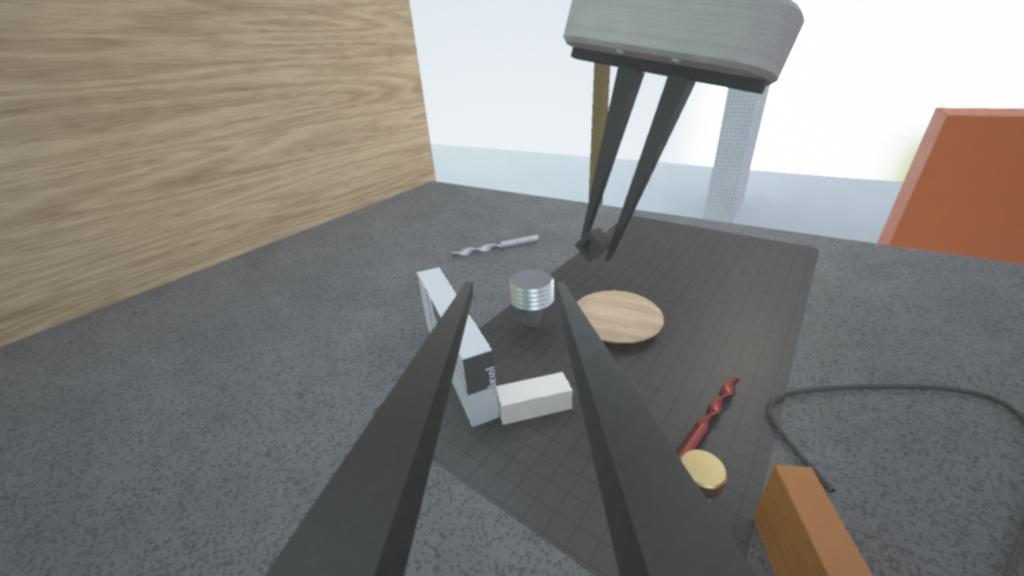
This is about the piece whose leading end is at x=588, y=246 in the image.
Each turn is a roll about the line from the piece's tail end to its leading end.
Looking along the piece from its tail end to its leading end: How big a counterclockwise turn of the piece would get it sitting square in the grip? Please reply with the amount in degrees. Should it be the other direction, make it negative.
-28.7
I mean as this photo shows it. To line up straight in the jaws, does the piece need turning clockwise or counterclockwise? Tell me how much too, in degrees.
28.7° counterclockwise
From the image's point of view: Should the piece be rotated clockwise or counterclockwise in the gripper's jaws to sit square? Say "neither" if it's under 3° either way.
counterclockwise
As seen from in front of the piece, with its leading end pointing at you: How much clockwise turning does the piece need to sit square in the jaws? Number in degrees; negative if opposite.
-28.7
